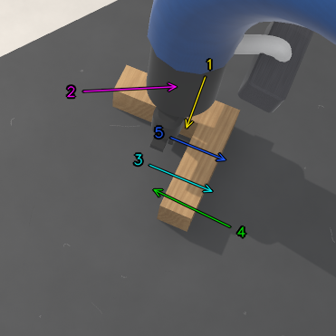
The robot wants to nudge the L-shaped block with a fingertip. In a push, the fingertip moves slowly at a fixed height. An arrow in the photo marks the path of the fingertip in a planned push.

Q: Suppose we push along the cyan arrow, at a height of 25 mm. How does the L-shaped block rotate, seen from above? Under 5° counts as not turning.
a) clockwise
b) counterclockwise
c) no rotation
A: b

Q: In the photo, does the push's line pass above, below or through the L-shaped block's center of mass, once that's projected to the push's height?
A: Below it

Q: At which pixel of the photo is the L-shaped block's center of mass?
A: (182, 137)

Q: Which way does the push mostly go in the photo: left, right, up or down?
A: right

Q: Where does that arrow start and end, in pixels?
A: From (149, 165) to (211, 191)
